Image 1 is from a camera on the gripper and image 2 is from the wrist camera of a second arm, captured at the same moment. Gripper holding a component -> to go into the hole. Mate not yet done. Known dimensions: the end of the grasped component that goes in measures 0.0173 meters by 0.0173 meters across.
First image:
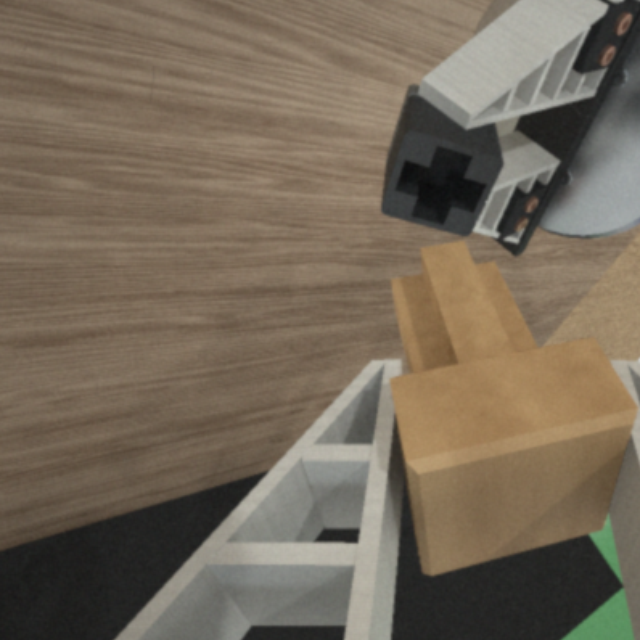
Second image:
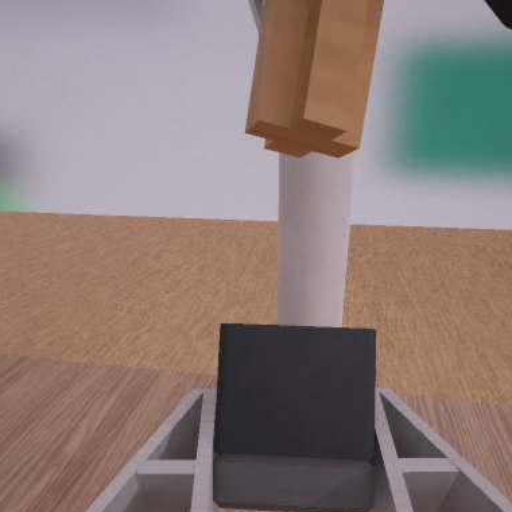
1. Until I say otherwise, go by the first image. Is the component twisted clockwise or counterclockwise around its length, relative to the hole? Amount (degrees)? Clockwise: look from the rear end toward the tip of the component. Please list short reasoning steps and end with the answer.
Across its tip, its midline runs from (393, 295) to (494, 277)
Matched to the hole, that would run from (394, 280) to (490, 292)
So it's rolled about 21° counterclockwise
So: counterclockwise, 21°

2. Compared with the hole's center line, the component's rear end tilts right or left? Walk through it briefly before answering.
Tip at (444, 286)
30 mm back along its center line: (497, 434)
If it were straight, that would be at (450, 446)
The difference has a component of 47.5 px right
At about 7.95 px/mm, that's 47.5 / 7.95 = 6.0 mm
Its rear end leans asin(6.0 / 30) = 12° that way, so its tip points left
So: right

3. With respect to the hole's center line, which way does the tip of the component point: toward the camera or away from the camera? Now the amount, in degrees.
away, 3°

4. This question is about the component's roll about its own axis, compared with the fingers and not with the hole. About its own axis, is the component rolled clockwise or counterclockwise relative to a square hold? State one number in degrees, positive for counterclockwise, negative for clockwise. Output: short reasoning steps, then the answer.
Across its tip, its midline runs from (393, 295) to (494, 277)
Square in the fingers, that would run from (393, 294) to (494, 278)
So it's rolled about 1° counterclockwise
So: 1
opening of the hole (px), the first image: (440, 187)
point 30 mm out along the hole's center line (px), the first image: (444, 282)
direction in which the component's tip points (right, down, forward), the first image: [-0.24, -0.61, 0.76]
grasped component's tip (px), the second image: (301, 140)
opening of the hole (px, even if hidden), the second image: (294, 332)
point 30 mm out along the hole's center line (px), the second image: (300, 147)
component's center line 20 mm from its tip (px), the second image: (321, 12)
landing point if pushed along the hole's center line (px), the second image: (295, 332)
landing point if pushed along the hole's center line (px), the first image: (440, 187)
